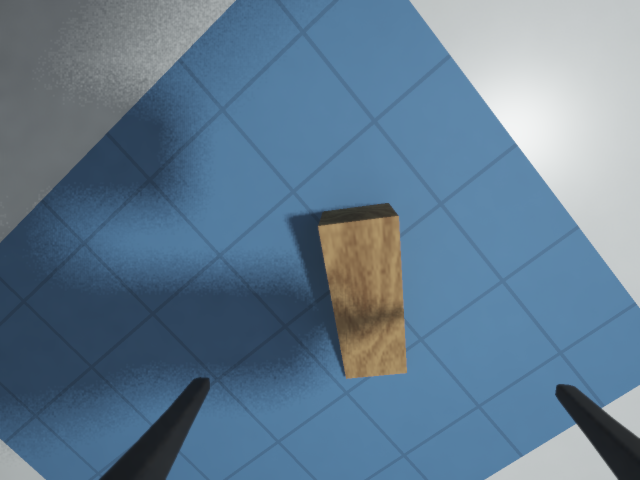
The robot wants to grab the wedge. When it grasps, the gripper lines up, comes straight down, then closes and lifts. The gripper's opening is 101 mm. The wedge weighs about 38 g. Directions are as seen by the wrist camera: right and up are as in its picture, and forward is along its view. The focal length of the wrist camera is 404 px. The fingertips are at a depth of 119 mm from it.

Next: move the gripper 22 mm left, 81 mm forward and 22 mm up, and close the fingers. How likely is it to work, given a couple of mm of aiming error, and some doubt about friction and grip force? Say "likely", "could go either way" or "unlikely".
likely

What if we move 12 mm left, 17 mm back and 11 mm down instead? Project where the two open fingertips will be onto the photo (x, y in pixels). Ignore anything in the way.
(146, 449) and (548, 461)

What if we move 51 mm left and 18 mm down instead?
(40, 443) and (377, 453)

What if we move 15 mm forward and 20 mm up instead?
(222, 308) and (527, 310)

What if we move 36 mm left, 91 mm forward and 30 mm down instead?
(189, 377) and (381, 381)
